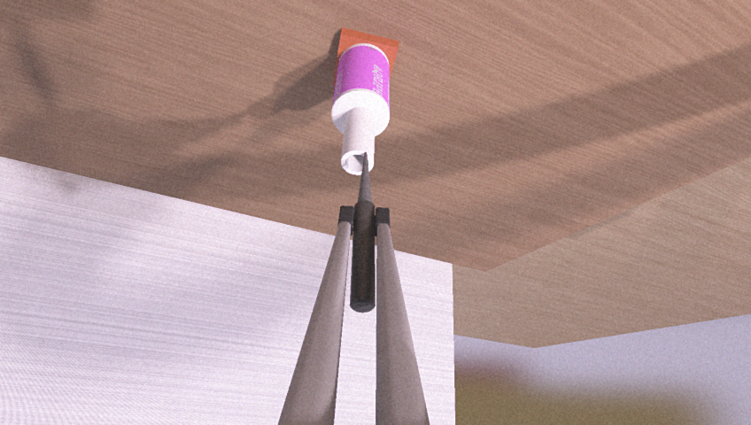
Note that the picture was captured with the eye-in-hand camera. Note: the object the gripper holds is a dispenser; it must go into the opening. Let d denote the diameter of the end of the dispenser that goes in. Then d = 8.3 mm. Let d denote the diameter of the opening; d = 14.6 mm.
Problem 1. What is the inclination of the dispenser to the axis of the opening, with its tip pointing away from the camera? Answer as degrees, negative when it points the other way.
2
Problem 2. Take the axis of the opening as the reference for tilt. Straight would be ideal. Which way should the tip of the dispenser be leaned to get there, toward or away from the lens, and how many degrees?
Toward the lens, 2°
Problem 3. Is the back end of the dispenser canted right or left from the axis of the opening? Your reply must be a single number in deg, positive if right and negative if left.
1
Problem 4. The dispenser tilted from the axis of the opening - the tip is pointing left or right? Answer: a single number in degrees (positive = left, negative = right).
1
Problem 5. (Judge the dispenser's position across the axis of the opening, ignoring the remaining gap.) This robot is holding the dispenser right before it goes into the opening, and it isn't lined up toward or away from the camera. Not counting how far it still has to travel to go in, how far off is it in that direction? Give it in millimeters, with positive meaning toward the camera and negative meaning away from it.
+9.0 mm
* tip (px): [365, 153]
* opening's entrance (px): [357, 163]
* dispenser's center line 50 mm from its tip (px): [364, 215]
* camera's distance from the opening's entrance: 24.8 cm
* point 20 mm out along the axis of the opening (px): [355, 186]
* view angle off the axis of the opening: 43°
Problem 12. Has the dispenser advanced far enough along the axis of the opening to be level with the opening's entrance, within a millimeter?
yes
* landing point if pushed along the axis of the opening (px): [365, 152]
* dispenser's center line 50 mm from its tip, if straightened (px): [362, 217]
